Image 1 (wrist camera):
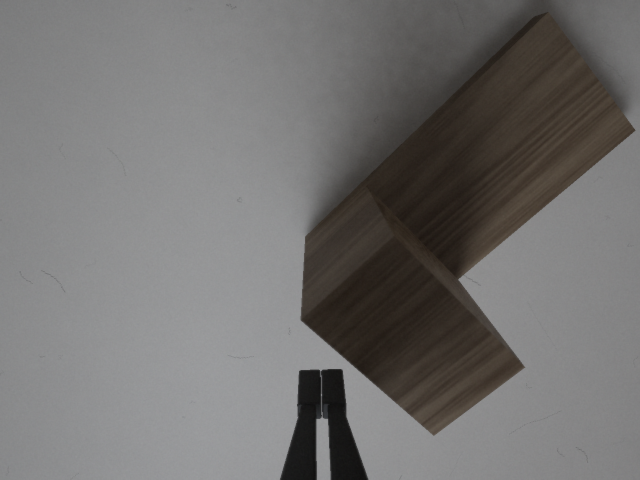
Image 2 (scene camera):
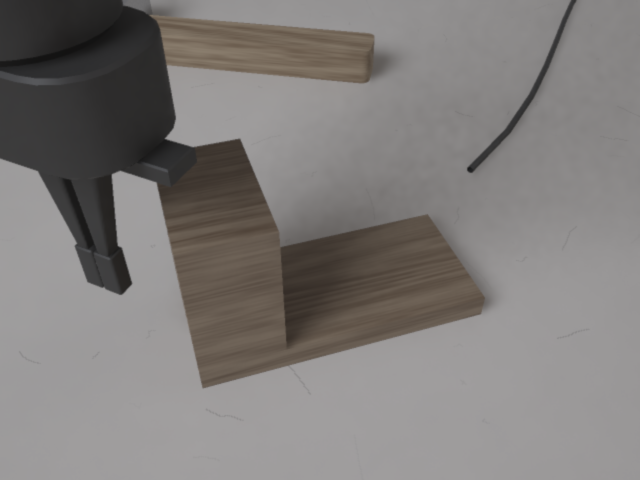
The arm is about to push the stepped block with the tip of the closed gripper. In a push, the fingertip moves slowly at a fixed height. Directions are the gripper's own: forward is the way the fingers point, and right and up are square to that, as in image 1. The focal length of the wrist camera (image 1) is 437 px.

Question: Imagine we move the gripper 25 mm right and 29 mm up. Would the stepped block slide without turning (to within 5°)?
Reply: Yes.

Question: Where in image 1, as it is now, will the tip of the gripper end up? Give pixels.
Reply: [391, 304]

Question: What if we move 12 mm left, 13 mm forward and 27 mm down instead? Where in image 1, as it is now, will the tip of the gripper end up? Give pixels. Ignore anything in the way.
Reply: [294, 412]

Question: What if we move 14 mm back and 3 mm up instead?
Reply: [321, 394]

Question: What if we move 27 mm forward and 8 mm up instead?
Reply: [319, 321]
